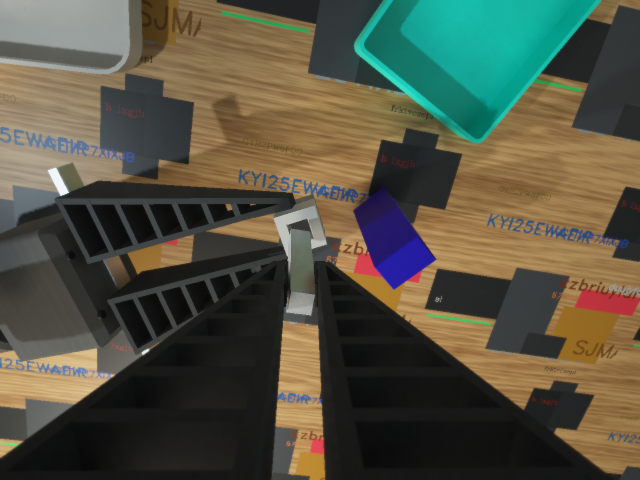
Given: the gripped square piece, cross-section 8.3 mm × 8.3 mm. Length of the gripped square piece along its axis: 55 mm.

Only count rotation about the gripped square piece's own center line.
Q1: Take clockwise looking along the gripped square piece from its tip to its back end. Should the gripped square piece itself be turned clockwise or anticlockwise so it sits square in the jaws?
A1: clockwise
